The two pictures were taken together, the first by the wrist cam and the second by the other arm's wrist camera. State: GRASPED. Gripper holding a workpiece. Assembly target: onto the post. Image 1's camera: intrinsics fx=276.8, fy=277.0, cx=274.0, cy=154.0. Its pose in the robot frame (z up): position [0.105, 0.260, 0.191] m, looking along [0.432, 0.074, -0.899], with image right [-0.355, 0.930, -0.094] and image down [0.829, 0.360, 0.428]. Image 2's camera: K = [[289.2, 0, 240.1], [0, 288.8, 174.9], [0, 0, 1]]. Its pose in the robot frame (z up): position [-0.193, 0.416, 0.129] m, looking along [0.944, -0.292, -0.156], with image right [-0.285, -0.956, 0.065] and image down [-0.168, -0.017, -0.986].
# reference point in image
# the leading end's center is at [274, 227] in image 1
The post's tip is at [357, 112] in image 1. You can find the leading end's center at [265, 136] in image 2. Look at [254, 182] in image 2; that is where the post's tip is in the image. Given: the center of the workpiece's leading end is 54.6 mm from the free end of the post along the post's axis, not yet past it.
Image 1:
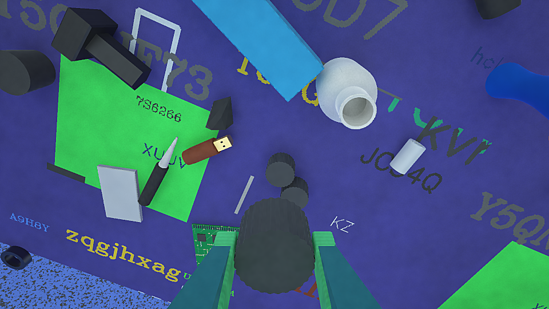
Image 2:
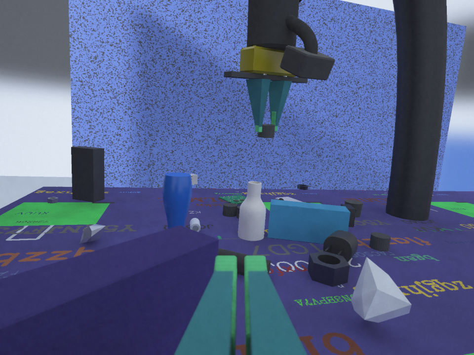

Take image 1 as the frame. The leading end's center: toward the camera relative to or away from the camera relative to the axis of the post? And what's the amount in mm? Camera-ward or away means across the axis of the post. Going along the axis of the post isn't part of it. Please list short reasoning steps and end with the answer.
Image 1: leading end at [274, 227], post at [357, 112]
Image 2: leading end at [265, 136], post at [254, 182]
Let g be the gap along the axis, d the offset away from image 1's camera, and s the offset to the right in image 1
s ≈ -36.3 mm
In image 1 it looks 17.6 mm out along the axis: 0.34 g + 0.86 d + 0.38 s = 17.6
In image 2 it looks 60.5 mm out along the axis: 0.98 g + 0.11 d - 0.14 s = 60.5
Solving: g = 54.9 mm, d = 14.8 mm
So: Away, 14.8 mm
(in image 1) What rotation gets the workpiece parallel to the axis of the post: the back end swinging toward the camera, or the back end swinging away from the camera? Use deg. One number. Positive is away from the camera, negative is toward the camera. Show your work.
Leading end at [274, 227]
10 mm back along its center line: [274, 248]
If it were straight, that would be at [271, 250]
The difference has a component of 1.3 px toward the camera
At about 2.76 px/mm, that's 1.3 / 2.76 = 0.5 mm
Its back end leans asin(0.5 / 10) = 3° that way, so its leading end points away from the camera
So: +3
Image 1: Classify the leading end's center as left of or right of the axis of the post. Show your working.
Leading end at [274, 227], post at [357, 112]
Gap along the axis ≈ 54.6 mm
Pushed straight on, it lands at [284, 153]
Its miss has a component of 78.0 px left
Scale that way ≈ 2.15 px/mm
Offset = 78.0 / 2.15 = 36.3 mm
So: Left
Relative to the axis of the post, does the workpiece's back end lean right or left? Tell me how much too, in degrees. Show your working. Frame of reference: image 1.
Leading end at [274, 227]
10 mm back along its center line: [274, 248]
If it were straight, that would be at [271, 250]
The difference has a component of 3.6 px right
At about 3.45 px/mm, that's 3.6 / 3.45 = 1.0 mm
Its back end leans asin(1.0 / 10) = 6° that way, so its leading end points left
So: Right, 6°
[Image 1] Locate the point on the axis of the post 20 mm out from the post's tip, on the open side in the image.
[366, 127]
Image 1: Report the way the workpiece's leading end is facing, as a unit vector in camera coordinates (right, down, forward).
[0.00, -0.37, 0.93]
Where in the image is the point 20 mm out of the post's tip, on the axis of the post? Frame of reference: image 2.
[256, 166]
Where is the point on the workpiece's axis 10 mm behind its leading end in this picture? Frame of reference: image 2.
[266, 129]
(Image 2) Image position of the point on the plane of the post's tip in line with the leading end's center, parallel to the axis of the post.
[262, 178]
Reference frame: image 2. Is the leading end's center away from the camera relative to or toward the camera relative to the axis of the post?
Away
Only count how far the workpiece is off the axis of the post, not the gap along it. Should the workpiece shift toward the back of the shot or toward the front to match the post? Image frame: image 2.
Toward the front
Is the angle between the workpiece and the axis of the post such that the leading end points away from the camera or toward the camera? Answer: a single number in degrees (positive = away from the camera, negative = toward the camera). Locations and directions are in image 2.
+6
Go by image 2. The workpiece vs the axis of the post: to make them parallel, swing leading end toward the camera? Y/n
Yes
